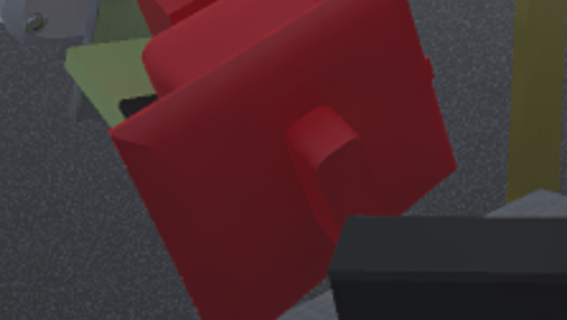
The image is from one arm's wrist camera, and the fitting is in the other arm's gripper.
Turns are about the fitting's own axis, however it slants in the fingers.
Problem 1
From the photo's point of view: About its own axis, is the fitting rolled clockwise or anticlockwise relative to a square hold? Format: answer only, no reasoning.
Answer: anticlockwise
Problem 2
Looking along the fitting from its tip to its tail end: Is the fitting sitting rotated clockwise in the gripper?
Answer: no
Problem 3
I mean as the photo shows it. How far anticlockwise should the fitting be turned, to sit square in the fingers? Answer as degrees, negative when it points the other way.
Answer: -29
